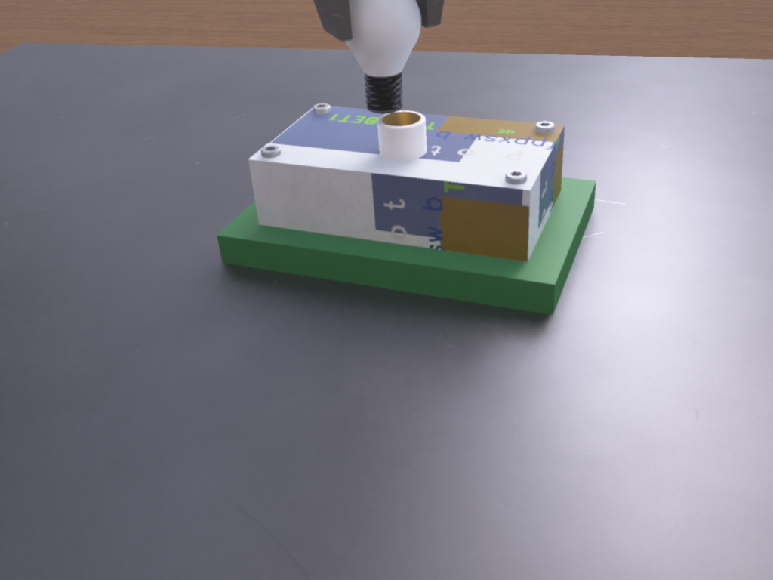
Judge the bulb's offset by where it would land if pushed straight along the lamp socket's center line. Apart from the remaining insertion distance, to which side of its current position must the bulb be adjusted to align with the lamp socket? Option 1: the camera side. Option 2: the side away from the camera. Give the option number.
1

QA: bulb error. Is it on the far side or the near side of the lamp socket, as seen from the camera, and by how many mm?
Far side, 2.3 mm

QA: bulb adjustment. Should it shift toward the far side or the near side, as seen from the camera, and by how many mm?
Near side, 2.3 mm

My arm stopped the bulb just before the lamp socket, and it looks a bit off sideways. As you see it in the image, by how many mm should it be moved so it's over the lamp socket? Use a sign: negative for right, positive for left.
-5.0 mm
